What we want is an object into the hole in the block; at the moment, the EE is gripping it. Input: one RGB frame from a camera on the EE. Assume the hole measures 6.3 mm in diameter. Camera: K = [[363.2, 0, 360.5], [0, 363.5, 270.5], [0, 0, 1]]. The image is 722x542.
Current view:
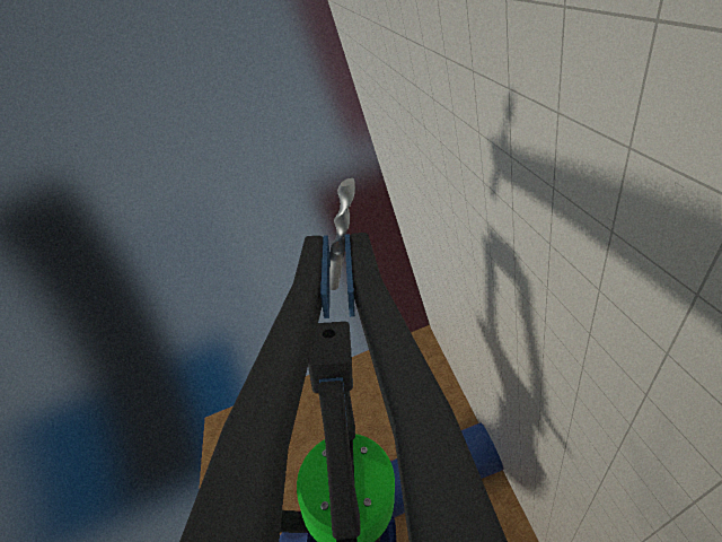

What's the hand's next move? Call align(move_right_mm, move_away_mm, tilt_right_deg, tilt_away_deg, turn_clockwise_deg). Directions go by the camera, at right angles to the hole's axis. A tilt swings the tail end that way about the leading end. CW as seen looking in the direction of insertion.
align(-4.2, -2.1, -7, 21, 0)

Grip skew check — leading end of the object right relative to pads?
no
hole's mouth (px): (328, 332)
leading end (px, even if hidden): (332, 285)
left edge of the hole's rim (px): (322, 333)
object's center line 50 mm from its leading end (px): (344, 206)
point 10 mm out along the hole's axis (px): (326, 317)
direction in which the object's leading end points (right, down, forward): [-0.14, 0.58, 0.81]
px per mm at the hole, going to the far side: 1.4
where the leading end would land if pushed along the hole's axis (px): (336, 328)
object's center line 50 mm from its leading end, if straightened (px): (322, 178)
